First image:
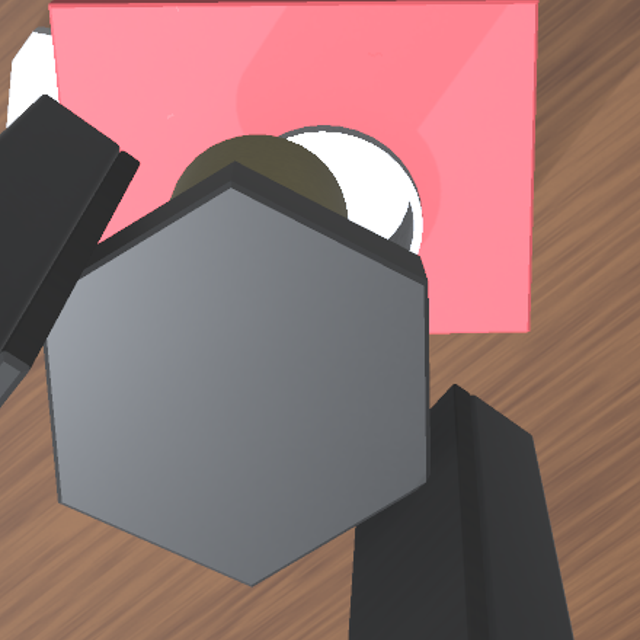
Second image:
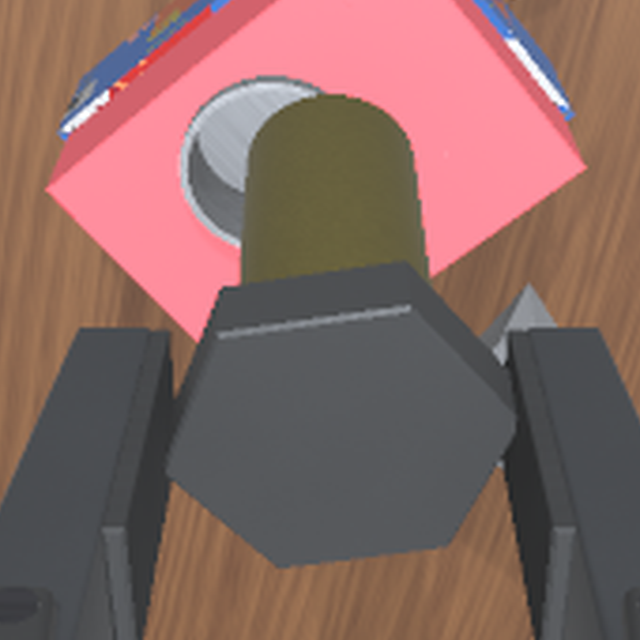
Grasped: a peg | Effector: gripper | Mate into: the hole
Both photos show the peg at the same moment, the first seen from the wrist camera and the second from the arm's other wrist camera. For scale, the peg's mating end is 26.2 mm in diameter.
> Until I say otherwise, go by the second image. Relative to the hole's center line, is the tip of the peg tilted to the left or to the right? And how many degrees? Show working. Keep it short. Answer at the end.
Tip at (330,169)
50 mm back along its center line: (337,366)
If it were straight, that would be at (334,329)
The difference has a component of 4.3 px to the right
At about 8.06 px/mm, that's 4.3 / 8.06 = 0.5 mm
Its back end leans asin(0.5 / 50) = 1° that way, so its tip points to the left
Answer: 1 deg left

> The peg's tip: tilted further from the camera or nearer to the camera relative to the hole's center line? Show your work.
Tip at (330,169)
50 mm back along its center line: (337,366)
If it were straight, that would be at (334,329)
The difference has a component of 37.5 px further from the camera
At about 6.96 px/mm, that's 37.5 / 6.96 = 5.4 mm
Its back end leans asin(5.4 / 50) = 6° that way, so its tip points nearer to the camera
Answer: nearer

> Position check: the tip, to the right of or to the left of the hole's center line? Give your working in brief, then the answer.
Tip at (330,169), hole at (271,170)
Gap along the axis ≈ 7.3 mm
Pushed straight in, it lands at (330,151)
Its miss has a component of 58.2 px to the right
Scale that way ≈ 6.28 px/mm
Offset = 58.2 / 6.28 = 9.3 mm
Answer: right

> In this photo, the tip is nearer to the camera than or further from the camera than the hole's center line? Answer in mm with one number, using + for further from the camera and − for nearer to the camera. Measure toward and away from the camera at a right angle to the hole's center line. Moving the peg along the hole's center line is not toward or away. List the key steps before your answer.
The second image: tip at (330,169), hole at (271,170)
The first image: tip at (258,222), hole at (324,226)
Let g be the gap along the axis, d the offset away from the second image's camera, and s the offset to the right in the second image
s ≈ 9.3 mm
In the second image it looks -0.8 mm out along the axis: 0.39 g + 0.92 d - 0.05 s = -0.8
In the first image it looks 0.5 mm out along the axis: 0.35 g - 0.78 d - 0.52 s = 0.5
Solving: g = 7.4 mm, d = -3.5 mm
Answer: -3.5
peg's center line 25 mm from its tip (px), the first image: (253,272)
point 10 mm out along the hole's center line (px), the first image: (322,249)
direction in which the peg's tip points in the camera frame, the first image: [-0.11, -0.26, 0.96]
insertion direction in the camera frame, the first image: [-0.05, -0.35, 0.94]
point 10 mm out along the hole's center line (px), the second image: (270,195)
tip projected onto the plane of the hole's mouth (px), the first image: (262,205)
